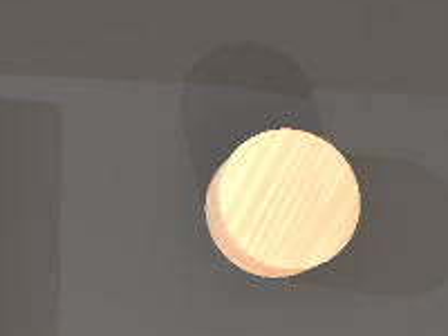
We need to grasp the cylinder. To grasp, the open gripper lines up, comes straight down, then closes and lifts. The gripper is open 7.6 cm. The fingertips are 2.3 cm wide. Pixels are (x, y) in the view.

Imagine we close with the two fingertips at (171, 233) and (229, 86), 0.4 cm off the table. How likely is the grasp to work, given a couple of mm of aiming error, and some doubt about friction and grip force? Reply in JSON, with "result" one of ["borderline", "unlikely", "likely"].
{"result": "unlikely"}
